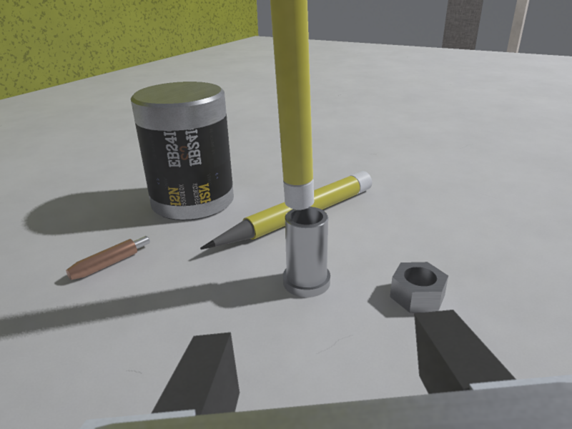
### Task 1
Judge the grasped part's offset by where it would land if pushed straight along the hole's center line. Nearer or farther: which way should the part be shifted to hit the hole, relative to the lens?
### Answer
Nearer
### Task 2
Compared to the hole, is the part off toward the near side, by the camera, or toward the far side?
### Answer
Toward the far side, 3.9 mm.
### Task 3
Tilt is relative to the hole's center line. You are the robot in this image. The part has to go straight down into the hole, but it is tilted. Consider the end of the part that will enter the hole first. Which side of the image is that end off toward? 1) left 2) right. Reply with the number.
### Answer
2
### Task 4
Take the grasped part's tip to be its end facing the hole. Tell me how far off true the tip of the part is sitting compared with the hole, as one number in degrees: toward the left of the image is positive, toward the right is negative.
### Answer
-2°
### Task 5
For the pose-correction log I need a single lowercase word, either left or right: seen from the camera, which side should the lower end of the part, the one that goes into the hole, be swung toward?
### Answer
left
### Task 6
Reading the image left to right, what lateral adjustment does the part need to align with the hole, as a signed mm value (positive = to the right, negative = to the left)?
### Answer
+3.7 mm
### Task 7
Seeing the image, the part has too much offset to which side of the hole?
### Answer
The left
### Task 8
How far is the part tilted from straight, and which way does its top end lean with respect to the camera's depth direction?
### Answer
2 degrees, top end toward the camera
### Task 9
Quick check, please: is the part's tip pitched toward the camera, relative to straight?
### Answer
No
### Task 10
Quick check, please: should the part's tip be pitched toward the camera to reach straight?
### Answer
Yes
